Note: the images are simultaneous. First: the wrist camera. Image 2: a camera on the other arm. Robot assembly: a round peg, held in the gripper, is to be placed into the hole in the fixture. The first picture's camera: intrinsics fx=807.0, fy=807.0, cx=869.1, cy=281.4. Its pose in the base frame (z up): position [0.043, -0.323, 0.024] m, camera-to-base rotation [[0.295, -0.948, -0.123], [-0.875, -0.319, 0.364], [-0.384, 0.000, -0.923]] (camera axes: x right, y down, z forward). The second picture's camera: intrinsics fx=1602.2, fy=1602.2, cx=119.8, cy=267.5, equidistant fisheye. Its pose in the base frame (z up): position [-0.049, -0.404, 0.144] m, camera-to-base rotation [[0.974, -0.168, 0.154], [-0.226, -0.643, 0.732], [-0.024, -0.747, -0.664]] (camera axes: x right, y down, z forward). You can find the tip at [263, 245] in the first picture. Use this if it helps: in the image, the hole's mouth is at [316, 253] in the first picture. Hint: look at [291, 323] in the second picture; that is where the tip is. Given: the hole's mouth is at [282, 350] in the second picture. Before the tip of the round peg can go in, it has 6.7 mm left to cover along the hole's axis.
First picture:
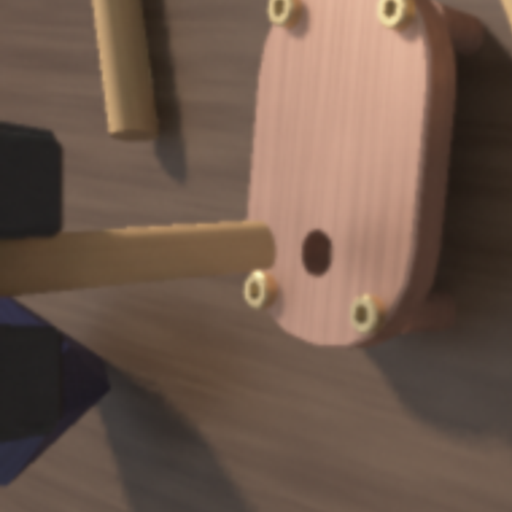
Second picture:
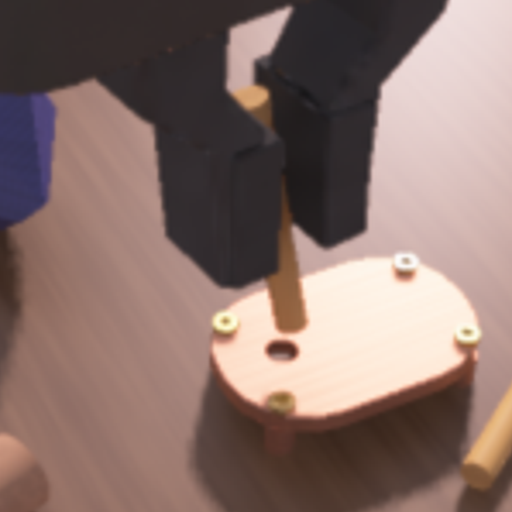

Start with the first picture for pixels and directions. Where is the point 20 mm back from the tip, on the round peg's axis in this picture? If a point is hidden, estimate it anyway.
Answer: [15, 265]
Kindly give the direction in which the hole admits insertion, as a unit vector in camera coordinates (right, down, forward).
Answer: [0.38, 0.00, 0.92]
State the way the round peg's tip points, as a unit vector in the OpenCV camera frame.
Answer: [0.50, -0.13, 0.86]
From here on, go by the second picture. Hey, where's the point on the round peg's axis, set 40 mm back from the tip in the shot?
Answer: [252, 120]
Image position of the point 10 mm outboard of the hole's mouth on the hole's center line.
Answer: [284, 306]
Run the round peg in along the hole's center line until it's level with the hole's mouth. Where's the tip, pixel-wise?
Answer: [289, 353]
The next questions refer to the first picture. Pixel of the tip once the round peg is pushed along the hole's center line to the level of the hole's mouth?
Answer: [323, 247]
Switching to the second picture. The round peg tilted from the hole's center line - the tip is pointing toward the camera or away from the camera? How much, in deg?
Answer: Toward, 1 deg
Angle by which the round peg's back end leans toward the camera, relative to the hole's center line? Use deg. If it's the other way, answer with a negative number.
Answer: -1
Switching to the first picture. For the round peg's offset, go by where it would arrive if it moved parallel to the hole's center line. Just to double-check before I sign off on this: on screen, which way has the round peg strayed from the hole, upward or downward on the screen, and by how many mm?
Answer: Upward, 1 mm
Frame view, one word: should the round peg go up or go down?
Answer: down
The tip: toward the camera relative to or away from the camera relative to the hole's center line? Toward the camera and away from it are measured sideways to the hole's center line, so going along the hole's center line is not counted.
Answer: Toward
